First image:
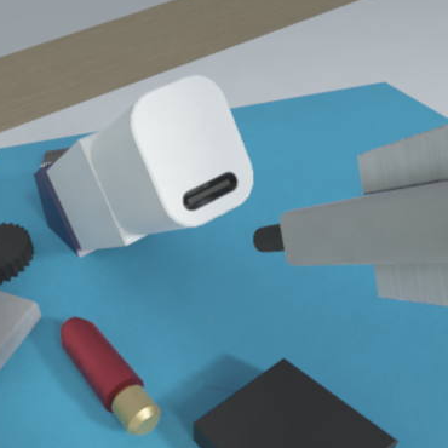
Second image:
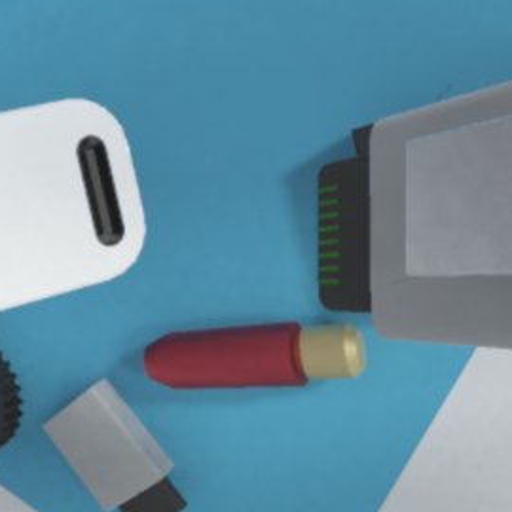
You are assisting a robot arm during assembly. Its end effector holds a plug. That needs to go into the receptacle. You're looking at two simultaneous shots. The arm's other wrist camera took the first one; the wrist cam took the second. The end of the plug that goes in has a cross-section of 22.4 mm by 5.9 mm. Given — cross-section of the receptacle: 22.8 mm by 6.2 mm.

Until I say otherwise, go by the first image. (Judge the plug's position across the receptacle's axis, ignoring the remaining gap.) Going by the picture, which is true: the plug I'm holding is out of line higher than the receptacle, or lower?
lower
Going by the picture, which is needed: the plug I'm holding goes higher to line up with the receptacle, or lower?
higher
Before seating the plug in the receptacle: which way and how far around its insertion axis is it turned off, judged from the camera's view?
clockwise 14°
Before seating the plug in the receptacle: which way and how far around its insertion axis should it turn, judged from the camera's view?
counterclockwise 14°
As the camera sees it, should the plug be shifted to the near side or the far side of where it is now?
the far side
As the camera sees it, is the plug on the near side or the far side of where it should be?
the near side
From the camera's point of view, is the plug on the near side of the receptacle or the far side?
The near side.
